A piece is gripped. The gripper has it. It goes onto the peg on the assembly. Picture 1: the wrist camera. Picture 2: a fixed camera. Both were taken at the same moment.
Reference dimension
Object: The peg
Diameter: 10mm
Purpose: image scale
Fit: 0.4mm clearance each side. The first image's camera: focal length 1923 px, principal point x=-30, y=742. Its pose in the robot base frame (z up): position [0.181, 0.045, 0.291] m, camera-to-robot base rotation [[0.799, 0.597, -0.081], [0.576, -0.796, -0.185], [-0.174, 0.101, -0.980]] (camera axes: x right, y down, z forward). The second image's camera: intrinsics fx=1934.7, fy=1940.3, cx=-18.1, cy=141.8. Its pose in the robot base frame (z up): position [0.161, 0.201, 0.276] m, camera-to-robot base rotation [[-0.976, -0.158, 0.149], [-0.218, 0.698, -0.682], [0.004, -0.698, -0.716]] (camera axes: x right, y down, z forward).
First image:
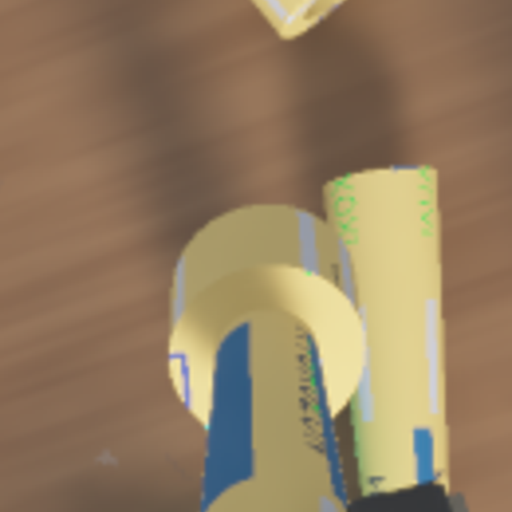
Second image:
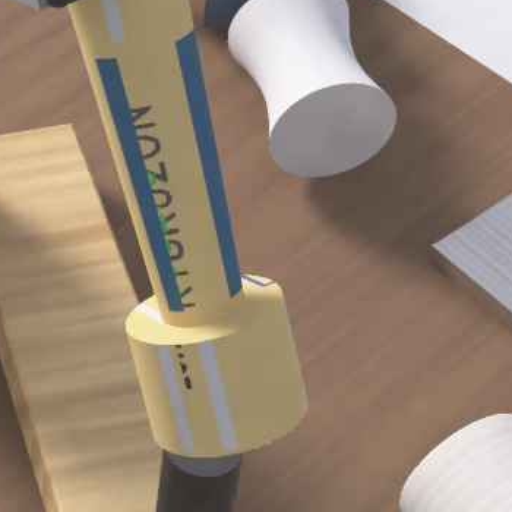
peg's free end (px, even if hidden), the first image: x=249, y=376
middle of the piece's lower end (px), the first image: x=263, y=290
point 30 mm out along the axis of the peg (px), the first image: x=239, y=349
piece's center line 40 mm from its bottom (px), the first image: x=273, y=494
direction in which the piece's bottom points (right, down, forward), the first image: [0.10, -0.62, 0.78]
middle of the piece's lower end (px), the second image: x=230, y=420
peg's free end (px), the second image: x=204, y=443
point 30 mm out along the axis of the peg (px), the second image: x=226, y=289
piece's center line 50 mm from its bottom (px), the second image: x=132, y=16
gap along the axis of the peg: 15 mm
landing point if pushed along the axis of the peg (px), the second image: x=218, y=493
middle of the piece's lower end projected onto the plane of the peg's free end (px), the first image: x=267, y=308

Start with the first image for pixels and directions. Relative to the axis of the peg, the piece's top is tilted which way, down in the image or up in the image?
down

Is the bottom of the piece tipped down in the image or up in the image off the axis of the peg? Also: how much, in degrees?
up, 32.3 deg

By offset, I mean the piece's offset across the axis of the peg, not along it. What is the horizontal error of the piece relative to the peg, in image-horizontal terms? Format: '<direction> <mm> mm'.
right 2 mm

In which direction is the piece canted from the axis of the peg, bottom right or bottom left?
left

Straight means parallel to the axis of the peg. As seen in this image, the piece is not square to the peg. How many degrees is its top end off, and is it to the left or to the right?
2.8 degrees, to the right

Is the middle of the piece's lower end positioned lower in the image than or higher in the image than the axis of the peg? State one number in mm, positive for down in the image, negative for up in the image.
-7

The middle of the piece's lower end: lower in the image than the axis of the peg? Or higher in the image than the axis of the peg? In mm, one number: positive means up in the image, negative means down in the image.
+7
